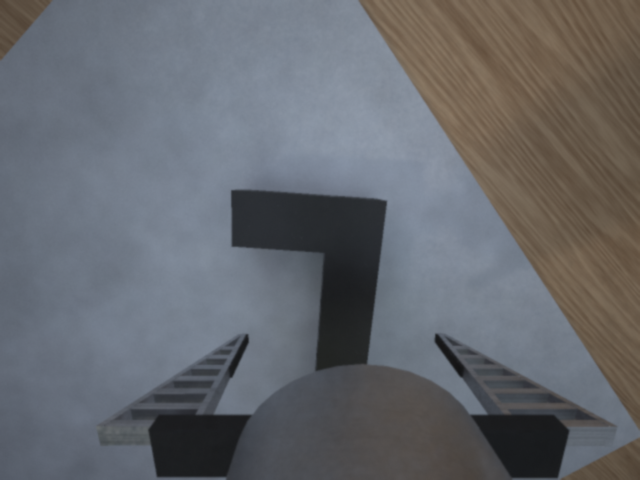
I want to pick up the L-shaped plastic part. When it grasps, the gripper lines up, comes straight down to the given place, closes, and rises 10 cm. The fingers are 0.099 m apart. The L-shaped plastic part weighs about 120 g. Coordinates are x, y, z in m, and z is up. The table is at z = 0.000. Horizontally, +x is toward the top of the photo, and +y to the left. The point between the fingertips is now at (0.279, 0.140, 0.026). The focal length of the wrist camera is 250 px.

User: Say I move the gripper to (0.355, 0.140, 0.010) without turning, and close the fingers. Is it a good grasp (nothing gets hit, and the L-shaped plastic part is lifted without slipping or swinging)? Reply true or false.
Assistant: false

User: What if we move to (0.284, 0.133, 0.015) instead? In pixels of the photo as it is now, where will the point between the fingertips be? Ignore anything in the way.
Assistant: (353, 318)

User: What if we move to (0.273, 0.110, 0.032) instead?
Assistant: (401, 356)
